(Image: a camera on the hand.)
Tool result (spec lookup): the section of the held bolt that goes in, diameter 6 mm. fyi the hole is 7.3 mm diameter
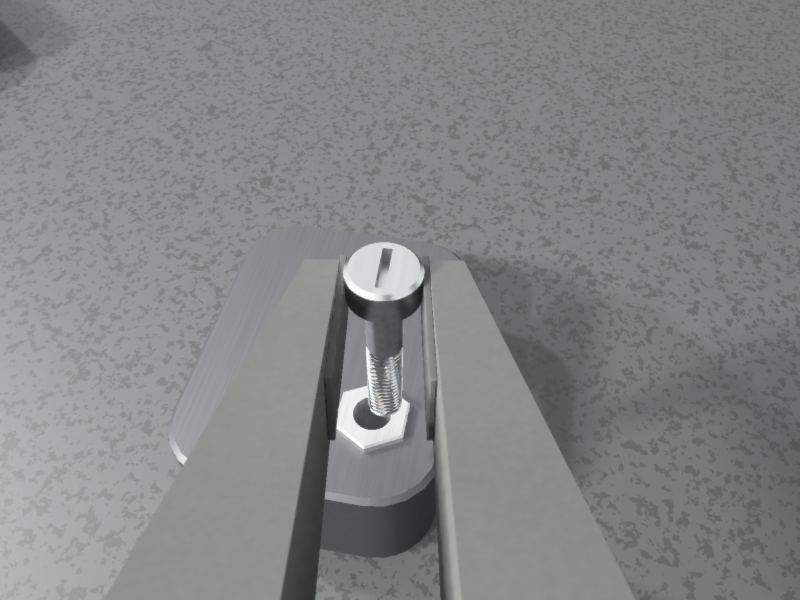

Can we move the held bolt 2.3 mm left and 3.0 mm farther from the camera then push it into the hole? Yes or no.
Yes. It's already straight, so go ahead.
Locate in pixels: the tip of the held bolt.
(385, 403)
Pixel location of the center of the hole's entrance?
(372, 413)
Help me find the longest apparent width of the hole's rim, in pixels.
39
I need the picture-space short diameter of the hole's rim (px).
33
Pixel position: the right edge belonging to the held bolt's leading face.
(401, 402)
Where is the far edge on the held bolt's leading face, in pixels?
(384, 389)
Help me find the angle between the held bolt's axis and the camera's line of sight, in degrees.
33
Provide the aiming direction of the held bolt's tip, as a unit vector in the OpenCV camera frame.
[-0.02, 0.66, 0.75]
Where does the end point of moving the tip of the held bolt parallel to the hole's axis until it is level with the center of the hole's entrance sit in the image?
(385, 426)
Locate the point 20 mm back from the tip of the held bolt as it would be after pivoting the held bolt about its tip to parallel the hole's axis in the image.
(384, 331)
